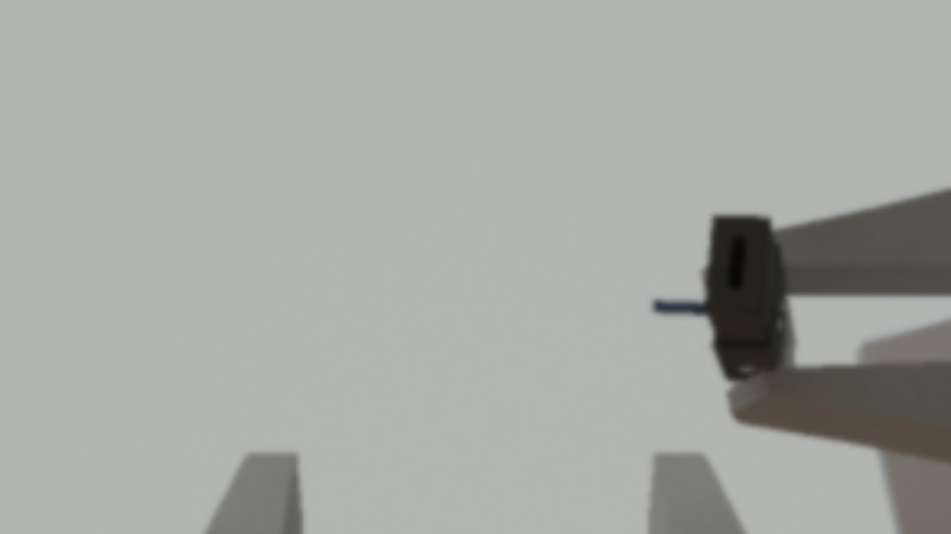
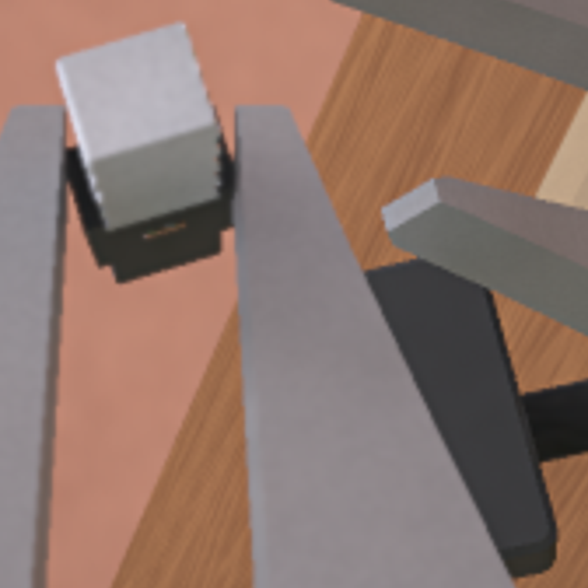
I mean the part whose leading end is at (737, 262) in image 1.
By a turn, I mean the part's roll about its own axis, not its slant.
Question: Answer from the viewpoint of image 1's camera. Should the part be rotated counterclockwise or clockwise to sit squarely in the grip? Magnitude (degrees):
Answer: Counterclockwise, 17°

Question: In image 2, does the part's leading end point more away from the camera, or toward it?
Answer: Away

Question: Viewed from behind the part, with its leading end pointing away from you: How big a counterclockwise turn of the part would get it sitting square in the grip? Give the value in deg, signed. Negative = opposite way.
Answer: -17

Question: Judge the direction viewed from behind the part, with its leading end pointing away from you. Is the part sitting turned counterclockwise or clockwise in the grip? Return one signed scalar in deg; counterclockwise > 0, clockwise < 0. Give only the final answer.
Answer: 17
